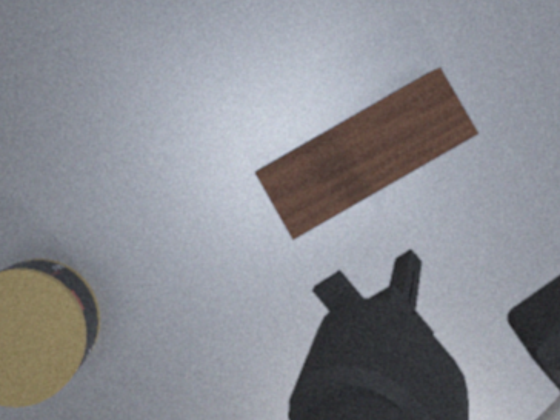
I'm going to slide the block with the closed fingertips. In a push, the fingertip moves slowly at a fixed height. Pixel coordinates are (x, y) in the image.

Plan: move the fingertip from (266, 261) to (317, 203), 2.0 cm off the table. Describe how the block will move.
It slides along with almost no turn.
